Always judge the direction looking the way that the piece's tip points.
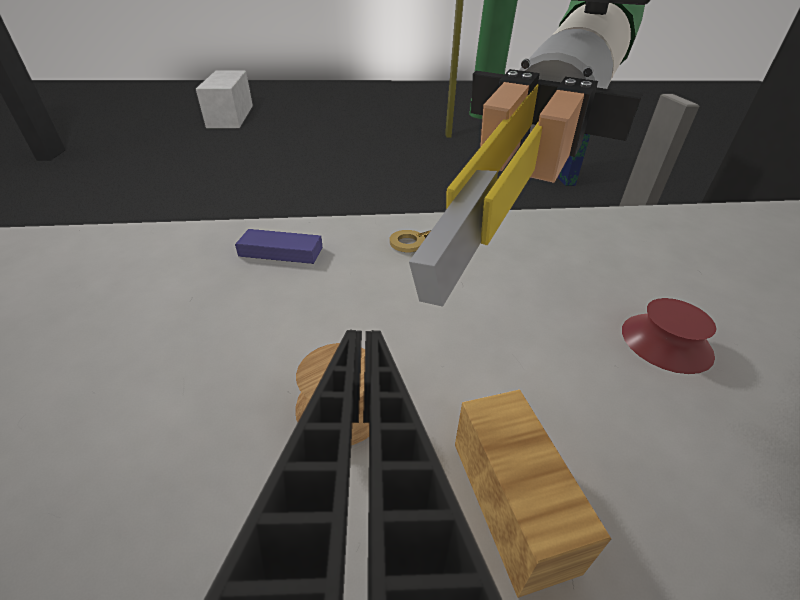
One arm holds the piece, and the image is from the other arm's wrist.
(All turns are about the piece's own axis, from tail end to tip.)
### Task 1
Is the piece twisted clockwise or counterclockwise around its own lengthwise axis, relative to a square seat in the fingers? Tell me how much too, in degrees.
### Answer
Clockwise, 10°
